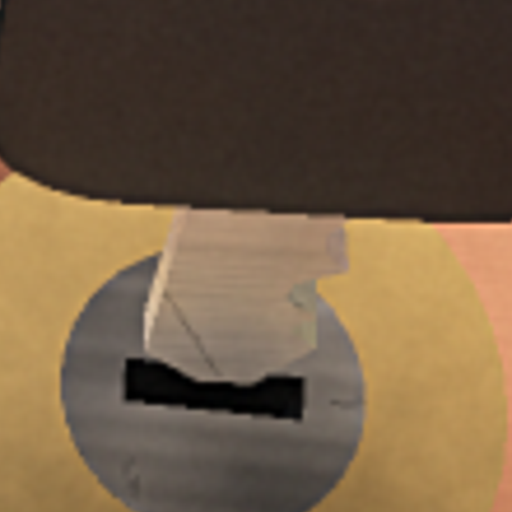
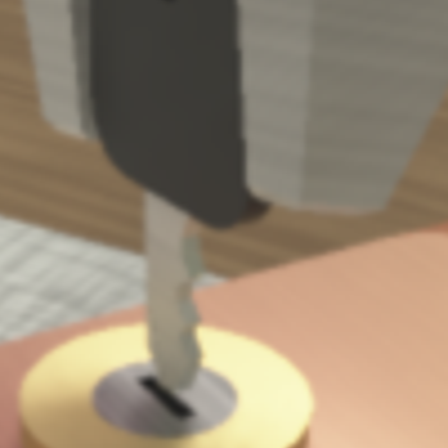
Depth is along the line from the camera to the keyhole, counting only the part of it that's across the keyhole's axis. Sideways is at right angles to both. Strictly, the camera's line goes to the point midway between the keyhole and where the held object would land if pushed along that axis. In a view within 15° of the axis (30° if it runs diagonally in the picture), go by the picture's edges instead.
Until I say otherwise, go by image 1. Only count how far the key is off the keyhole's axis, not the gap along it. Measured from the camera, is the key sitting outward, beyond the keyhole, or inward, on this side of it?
Outward

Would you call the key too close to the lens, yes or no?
No

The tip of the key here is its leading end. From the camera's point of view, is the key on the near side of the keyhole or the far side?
The far side.

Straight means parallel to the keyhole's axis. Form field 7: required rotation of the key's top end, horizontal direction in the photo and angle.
Right, 3°

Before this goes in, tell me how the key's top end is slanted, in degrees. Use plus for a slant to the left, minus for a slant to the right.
+3°

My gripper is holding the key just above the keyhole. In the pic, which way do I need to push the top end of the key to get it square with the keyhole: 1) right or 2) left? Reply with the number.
1
